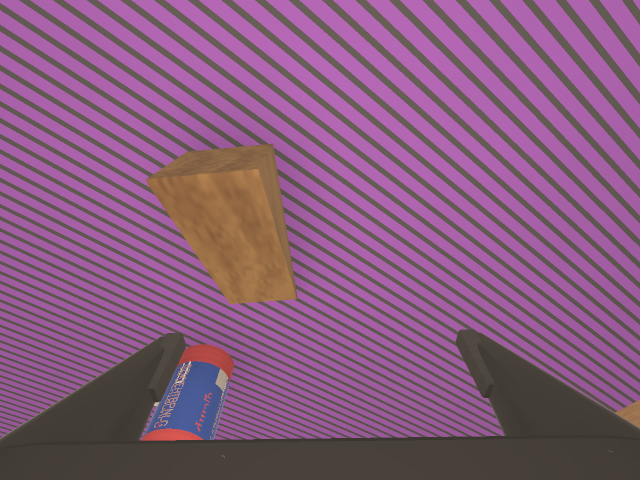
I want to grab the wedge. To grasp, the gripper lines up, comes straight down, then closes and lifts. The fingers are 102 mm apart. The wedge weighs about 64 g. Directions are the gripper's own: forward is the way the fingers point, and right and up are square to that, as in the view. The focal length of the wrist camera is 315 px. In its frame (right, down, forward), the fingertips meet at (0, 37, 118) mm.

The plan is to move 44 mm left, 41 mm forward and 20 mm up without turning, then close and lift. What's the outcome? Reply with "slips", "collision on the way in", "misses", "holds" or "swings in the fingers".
misses

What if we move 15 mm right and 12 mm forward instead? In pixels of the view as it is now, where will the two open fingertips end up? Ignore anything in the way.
(233, 316) and (482, 313)

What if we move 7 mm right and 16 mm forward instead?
(214, 310) and (457, 307)

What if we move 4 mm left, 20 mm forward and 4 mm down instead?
(194, 310) and (427, 307)

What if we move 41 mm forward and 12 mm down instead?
(219, 294) and (420, 291)
